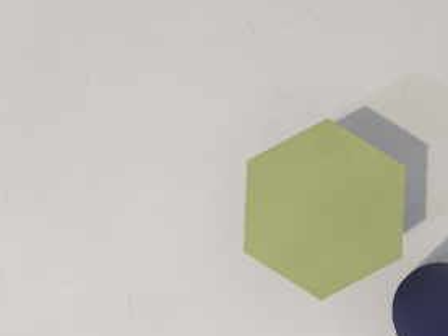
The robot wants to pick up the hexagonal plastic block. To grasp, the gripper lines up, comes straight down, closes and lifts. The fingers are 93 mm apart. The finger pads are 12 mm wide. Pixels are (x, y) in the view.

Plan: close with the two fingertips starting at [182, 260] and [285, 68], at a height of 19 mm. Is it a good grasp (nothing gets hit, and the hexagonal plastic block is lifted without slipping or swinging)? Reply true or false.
false
